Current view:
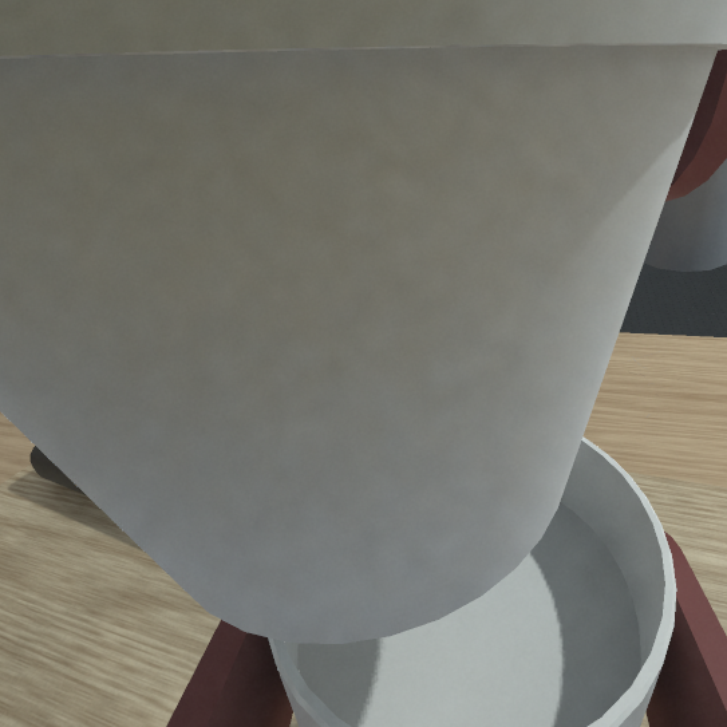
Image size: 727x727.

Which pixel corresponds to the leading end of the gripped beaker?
(375, 439)
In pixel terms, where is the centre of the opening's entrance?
(468, 523)
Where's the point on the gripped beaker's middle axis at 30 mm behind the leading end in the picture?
(330, 168)
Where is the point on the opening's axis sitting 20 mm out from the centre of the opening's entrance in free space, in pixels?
(468, 397)
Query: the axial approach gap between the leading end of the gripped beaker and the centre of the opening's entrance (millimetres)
14.0 mm
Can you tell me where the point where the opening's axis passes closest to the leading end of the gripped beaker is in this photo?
(468, 440)
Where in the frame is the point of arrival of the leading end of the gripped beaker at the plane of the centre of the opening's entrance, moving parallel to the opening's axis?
(386, 522)
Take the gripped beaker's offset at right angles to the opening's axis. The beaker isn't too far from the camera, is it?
Yes, it is.
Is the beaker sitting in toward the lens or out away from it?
out
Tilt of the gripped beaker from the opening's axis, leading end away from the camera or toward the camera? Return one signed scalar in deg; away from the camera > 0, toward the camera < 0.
1
